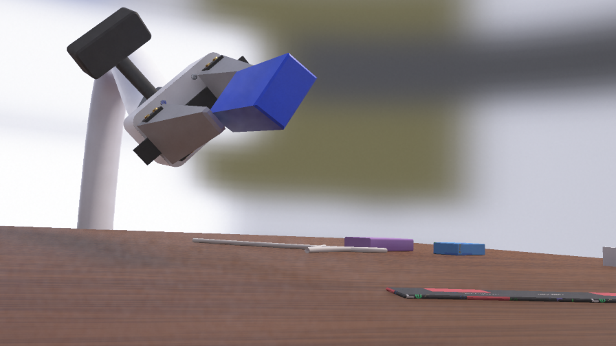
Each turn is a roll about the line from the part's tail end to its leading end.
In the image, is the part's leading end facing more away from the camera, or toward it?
toward
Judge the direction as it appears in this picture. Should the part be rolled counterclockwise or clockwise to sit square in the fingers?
clockwise
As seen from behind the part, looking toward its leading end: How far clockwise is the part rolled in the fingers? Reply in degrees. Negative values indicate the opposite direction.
+13
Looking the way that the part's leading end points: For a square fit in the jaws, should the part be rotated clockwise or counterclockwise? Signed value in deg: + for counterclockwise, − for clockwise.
+13
